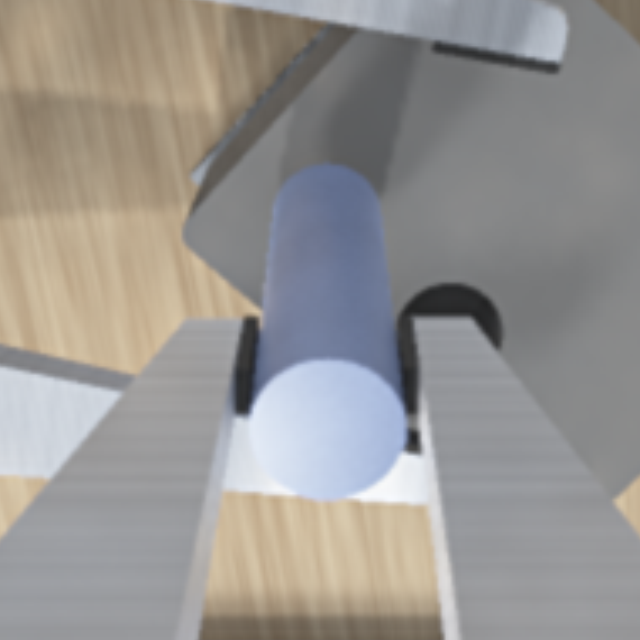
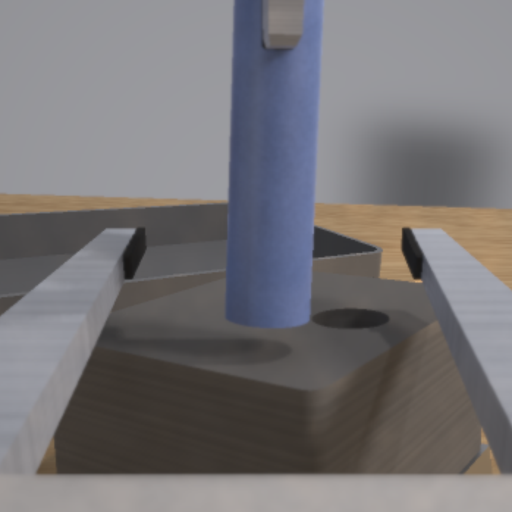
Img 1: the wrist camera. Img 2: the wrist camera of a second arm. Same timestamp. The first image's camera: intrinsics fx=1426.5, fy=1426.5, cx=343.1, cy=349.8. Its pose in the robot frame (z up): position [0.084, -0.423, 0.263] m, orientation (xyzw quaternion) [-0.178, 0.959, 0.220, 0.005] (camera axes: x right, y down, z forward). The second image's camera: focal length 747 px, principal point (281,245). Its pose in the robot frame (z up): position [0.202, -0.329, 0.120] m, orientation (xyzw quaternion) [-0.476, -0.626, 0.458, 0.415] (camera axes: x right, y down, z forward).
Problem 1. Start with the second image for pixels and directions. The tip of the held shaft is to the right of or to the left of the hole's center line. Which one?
left
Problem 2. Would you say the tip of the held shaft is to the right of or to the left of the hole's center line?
left
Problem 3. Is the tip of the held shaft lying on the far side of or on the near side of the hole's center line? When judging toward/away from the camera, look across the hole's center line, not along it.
near side
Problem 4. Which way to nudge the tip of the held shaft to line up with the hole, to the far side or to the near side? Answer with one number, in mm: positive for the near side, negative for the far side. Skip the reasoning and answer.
-21.1
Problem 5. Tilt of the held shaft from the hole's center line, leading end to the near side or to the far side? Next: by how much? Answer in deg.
near side, 1°
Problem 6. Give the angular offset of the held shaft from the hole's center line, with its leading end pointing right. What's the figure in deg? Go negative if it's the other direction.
-4
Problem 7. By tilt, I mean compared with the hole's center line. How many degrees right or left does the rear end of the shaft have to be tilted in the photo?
4° left.
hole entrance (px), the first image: (449,334)
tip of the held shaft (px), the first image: (327,216)
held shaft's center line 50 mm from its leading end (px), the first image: (327,360)
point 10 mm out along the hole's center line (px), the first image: (454,357)
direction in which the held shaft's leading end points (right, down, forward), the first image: [-0.01, -0.39, 0.92]
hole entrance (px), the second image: (350,318)
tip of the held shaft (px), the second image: (267,317)
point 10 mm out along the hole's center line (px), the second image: (350,270)
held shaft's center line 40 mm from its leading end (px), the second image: (275,86)
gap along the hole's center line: 6.1 mm
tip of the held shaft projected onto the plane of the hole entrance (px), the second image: (268,350)
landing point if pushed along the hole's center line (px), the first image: (327,205)
